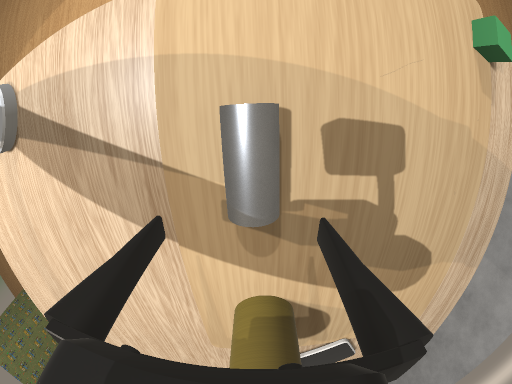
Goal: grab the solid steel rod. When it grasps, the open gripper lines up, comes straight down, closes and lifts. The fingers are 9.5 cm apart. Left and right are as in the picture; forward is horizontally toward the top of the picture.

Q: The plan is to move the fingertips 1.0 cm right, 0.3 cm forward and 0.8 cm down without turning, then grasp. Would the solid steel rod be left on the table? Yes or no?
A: Yes

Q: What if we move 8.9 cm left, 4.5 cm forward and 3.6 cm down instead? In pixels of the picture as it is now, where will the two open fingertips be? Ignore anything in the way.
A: (85, 153) and (182, 145)

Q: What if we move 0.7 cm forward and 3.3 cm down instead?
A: (178, 196) and (308, 197)

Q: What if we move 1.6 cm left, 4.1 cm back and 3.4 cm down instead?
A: (170, 247) and (281, 250)
